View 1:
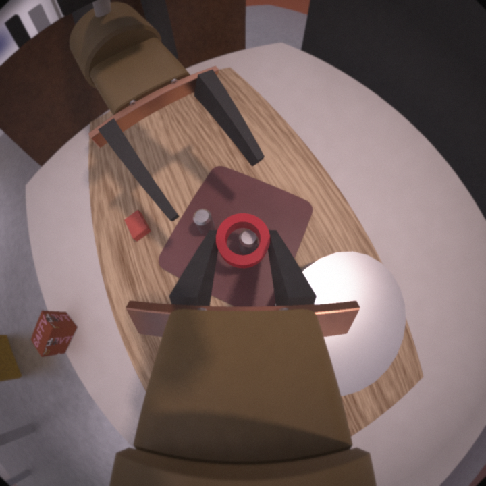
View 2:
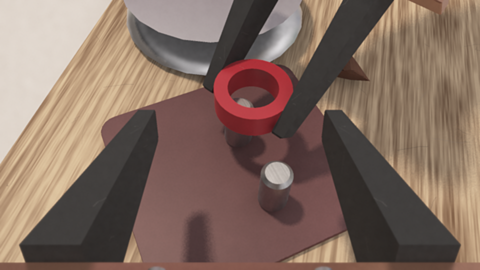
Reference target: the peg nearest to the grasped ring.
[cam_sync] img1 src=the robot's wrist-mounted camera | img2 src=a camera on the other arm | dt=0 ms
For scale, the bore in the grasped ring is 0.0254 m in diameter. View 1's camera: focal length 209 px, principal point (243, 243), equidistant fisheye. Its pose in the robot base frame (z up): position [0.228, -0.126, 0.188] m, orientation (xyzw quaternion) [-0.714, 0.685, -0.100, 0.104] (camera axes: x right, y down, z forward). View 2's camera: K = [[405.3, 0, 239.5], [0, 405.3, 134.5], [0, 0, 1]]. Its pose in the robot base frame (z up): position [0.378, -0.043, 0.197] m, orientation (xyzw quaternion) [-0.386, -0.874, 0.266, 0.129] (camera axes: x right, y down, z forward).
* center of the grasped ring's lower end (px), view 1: (242, 243)
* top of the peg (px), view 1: (248, 237)
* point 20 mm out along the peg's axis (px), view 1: (249, 228)
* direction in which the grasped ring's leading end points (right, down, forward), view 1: [0.00, 0.29, 0.96]
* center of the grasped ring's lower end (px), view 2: (252, 105)
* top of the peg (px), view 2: (239, 106)
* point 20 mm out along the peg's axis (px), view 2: (239, 80)
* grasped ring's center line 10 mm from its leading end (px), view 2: (253, 92)
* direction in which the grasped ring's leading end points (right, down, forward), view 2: [-0.02, 0.56, 0.83]
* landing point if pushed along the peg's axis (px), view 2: (252, 105)
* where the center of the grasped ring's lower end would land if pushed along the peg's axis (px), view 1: (242, 243)

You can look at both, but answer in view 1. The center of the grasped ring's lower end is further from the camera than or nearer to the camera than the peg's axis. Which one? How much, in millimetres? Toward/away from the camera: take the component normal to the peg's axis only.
nearer, 5.4 mm
